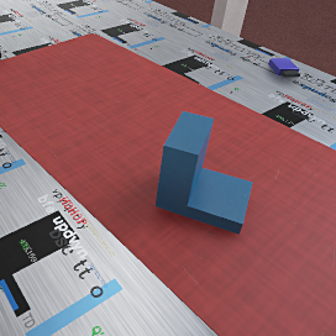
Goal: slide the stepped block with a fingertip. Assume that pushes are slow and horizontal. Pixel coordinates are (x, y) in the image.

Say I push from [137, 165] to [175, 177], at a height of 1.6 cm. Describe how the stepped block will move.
It slides along with almost no turn.

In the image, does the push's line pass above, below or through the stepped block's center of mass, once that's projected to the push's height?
Through it

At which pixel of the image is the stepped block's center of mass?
[192, 172]
